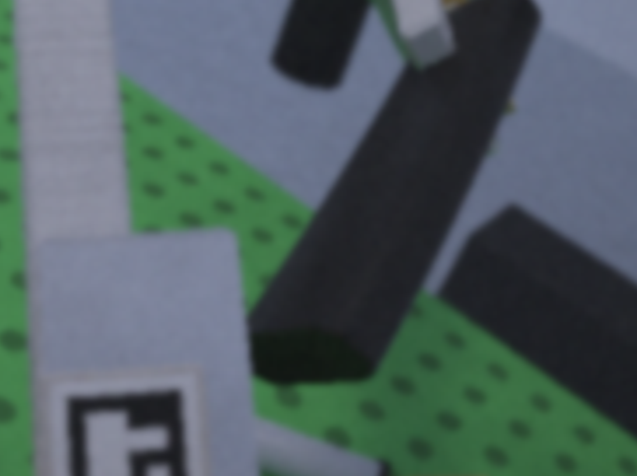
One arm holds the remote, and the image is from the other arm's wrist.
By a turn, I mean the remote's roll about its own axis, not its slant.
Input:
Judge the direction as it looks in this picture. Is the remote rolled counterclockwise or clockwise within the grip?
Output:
Counterclockwise
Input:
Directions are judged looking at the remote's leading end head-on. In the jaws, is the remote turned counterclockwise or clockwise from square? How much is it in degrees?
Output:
Counterclockwise, 13 degrees
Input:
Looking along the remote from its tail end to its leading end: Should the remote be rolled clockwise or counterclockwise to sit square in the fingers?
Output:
Counterclockwise
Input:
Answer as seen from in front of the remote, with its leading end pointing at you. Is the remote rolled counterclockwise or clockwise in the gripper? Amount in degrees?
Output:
Counterclockwise, 13 degrees
